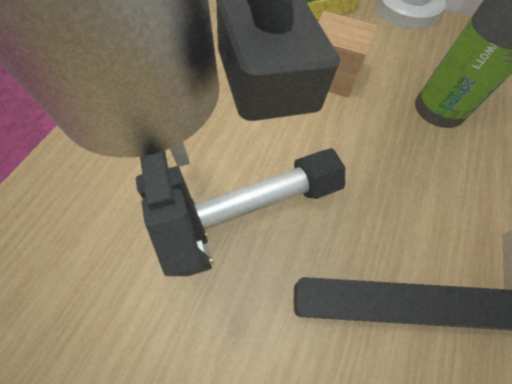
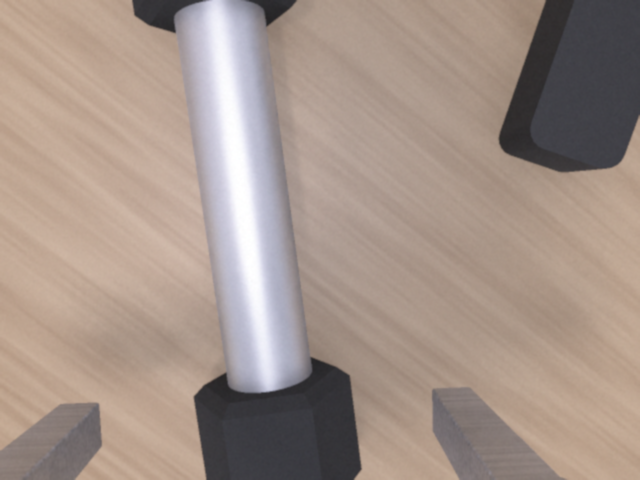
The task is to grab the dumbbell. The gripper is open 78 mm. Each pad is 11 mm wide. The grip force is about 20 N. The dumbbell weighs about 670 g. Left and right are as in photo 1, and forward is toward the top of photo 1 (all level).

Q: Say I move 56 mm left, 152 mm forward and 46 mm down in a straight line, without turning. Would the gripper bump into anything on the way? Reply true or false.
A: true
